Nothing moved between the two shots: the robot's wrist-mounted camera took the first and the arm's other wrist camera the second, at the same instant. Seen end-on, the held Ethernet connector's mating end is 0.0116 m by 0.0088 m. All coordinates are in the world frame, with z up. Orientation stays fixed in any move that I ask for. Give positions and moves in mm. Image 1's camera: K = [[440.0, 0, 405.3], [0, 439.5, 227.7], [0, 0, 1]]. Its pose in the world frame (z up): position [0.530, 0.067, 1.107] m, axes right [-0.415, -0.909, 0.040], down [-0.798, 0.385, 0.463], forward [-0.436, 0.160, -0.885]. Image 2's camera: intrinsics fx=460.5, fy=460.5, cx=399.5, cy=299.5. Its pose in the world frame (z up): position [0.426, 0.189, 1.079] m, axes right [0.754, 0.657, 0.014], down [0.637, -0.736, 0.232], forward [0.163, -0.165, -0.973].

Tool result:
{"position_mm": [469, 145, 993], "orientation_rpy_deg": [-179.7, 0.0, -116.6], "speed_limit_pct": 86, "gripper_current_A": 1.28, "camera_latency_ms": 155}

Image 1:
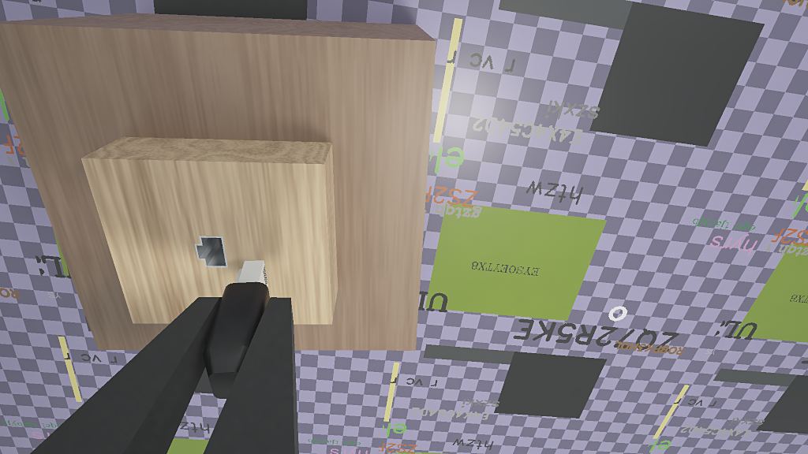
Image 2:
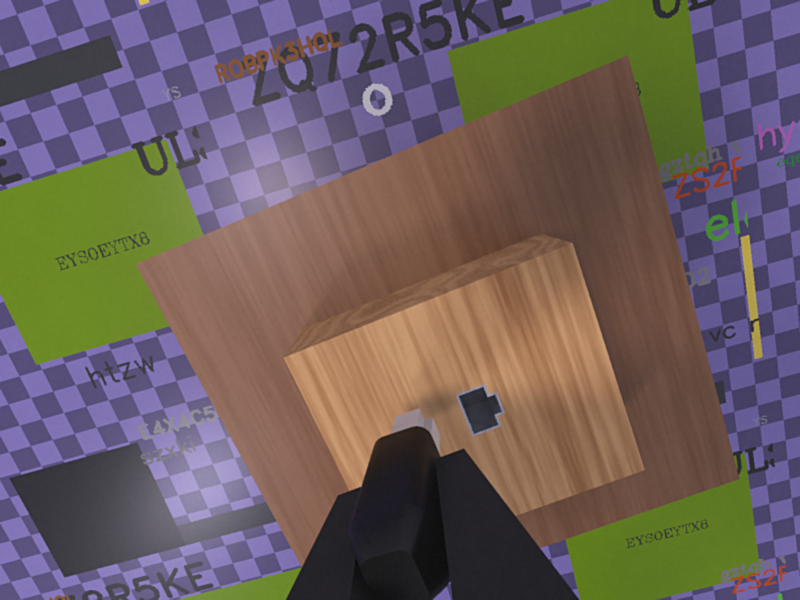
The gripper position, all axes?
[469, 145, 993]
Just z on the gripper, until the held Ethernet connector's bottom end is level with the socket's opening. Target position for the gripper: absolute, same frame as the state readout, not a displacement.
[469, 145, 986]
